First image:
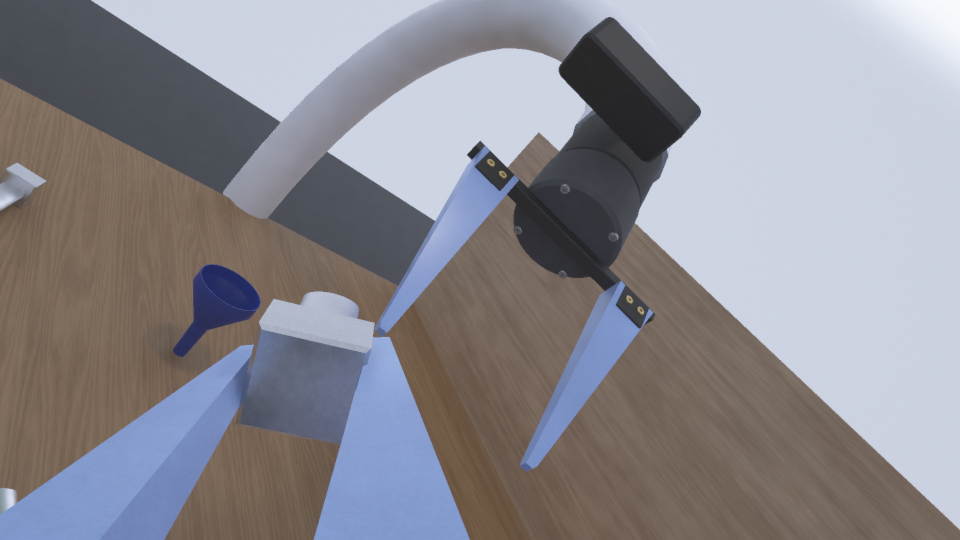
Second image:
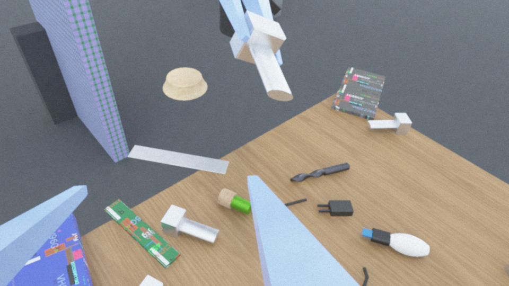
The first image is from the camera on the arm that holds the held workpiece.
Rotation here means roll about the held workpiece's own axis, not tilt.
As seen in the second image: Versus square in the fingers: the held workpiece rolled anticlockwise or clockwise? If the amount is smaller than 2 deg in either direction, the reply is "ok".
anticlockwise
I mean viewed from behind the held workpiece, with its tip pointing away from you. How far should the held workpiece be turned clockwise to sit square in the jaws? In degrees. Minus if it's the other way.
-18
